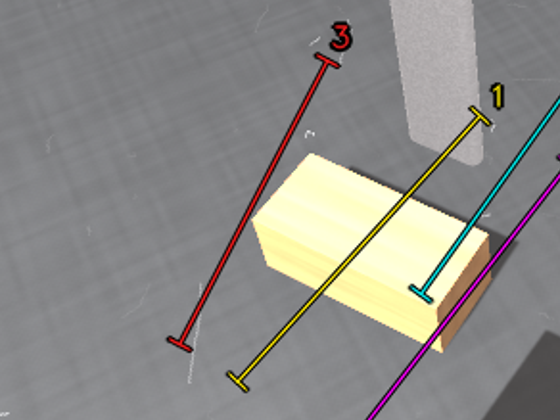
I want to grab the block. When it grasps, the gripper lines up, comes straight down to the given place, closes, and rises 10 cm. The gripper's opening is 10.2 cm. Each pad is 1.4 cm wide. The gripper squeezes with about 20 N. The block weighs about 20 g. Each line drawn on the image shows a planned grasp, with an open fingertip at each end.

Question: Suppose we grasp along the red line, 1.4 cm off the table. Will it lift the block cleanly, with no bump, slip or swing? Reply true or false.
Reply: false
